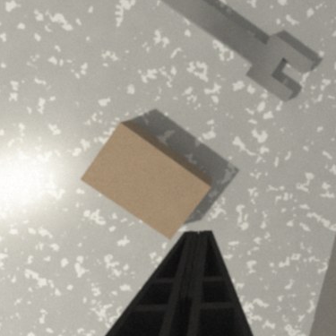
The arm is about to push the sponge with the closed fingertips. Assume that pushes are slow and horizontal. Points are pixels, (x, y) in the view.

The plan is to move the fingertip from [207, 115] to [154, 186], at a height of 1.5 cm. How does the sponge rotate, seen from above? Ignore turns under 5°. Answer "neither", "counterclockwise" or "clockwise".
clockwise
